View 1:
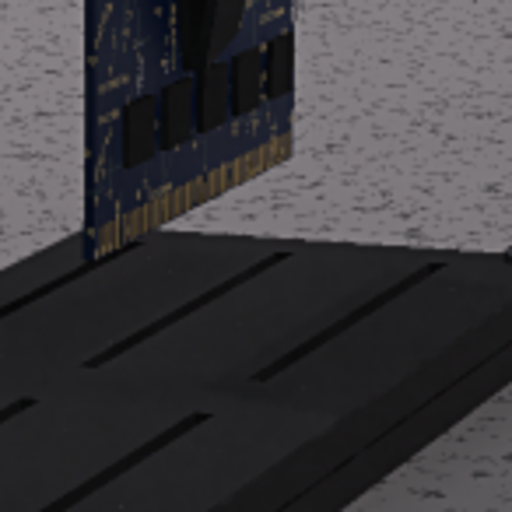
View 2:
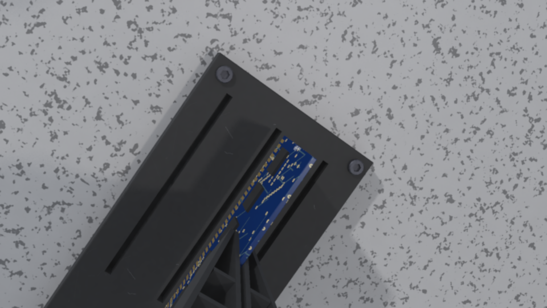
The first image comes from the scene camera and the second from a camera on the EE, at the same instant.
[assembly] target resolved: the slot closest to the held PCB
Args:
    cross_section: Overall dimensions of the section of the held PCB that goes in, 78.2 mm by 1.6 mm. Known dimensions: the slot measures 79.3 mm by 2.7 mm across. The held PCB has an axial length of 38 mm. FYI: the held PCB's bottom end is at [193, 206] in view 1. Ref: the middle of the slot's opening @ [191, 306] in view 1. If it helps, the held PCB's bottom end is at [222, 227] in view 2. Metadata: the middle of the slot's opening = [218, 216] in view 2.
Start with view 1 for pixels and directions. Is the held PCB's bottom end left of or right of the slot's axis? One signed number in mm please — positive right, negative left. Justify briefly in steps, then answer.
Leading end at [193, 206], slot at [191, 306]
Gap along the axis ≈ 13.4 mm
Pushed straight in, it lands at [192, 306]
Its miss has a component of 0.8 px right
Scale that way ≈ 7.5 px/mm
Offset = 0.8 / 7.5 = 0.1 mm
Answer: 0.1

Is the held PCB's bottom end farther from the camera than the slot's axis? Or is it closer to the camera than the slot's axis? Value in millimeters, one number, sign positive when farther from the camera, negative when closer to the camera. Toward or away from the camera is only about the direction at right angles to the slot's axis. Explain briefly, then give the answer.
View 1: leading end at [193, 206], slot at [191, 306]
View 2: leading end at [222, 227], slot at [218, 216]
Let g be the gap along the axis, d the offset away from view 1's camera, and s the offset to the right in view 1
s ≈ 0.1 mm
In view 1 it looks 13.1 mm out along the axis: 0.98 g + 0.2 d = 13.1
In view 2 it looks 4.2 mm out along the axis: 0.31 g - 0.82 d + 0.49 s = 4.2
Solving: g = 13.4 mm, d = 0.0 mm
Answer: 0.0

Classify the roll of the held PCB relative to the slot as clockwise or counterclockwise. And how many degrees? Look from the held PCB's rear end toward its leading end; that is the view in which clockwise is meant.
0°
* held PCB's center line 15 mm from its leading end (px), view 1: [195, 92]
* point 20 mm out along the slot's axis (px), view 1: [193, 156]
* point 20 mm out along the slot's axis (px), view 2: [224, 233]
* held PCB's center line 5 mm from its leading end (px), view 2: [224, 232]
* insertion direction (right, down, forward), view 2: [-0.19, -0.19, 0.96]
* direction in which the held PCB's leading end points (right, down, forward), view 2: [-0.19, -0.19, 0.96]
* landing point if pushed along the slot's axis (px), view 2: [219, 216]
